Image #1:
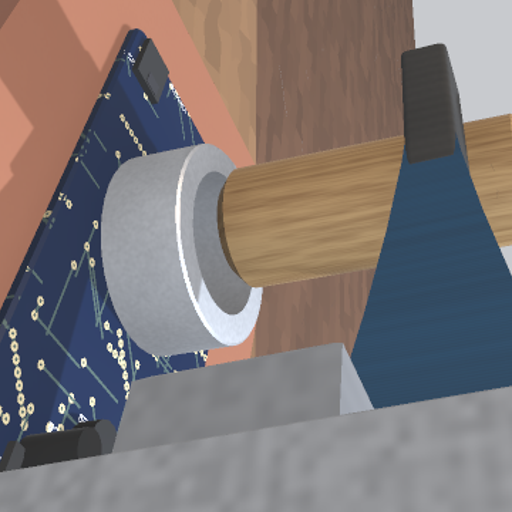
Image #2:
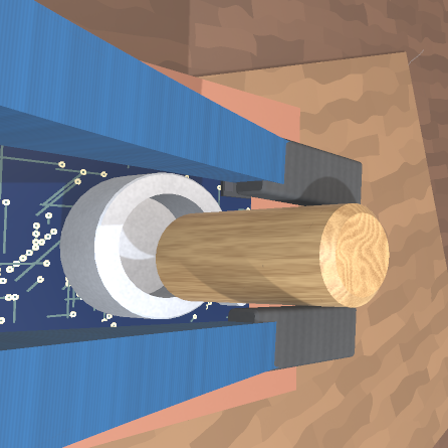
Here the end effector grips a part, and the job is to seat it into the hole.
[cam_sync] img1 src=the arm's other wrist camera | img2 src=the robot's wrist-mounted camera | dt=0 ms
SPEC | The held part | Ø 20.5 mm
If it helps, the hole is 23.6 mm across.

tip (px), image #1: (237, 229)
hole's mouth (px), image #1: (225, 242)
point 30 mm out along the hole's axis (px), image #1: (402, 210)
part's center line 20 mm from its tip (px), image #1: (349, 208)
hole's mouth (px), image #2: (170, 245)
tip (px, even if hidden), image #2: (191, 257)
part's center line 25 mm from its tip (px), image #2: (268, 256)
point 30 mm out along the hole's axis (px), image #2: (266, 244)
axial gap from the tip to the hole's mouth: 0 mm
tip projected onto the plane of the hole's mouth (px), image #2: (190, 257)
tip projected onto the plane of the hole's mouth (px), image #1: (236, 229)
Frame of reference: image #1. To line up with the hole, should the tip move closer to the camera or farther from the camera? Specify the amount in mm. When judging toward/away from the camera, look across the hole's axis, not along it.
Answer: 6 mm closer
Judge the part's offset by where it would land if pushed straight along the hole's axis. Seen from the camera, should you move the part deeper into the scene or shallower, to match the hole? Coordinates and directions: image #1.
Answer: Shallower
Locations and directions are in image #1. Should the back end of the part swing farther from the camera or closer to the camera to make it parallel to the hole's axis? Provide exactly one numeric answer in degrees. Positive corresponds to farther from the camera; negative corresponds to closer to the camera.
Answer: +1
